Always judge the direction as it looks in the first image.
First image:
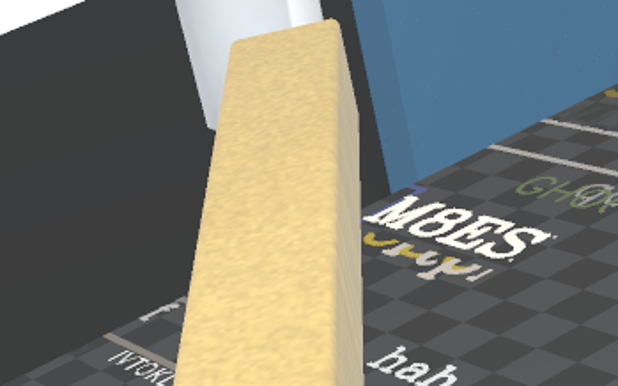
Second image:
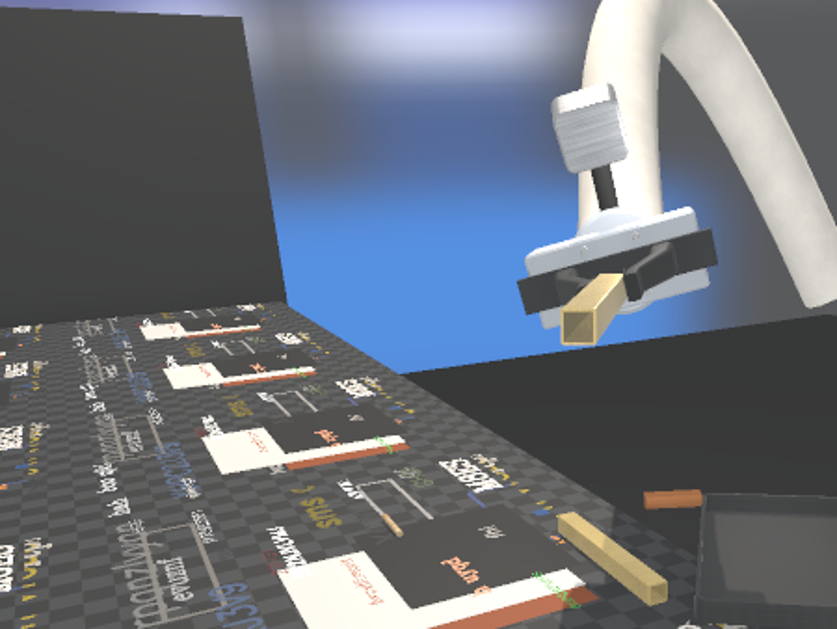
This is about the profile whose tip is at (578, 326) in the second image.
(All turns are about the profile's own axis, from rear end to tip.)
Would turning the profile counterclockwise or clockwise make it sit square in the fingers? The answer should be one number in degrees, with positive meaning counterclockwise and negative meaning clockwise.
-14.0

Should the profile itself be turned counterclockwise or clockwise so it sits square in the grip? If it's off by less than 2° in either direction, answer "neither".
clockwise
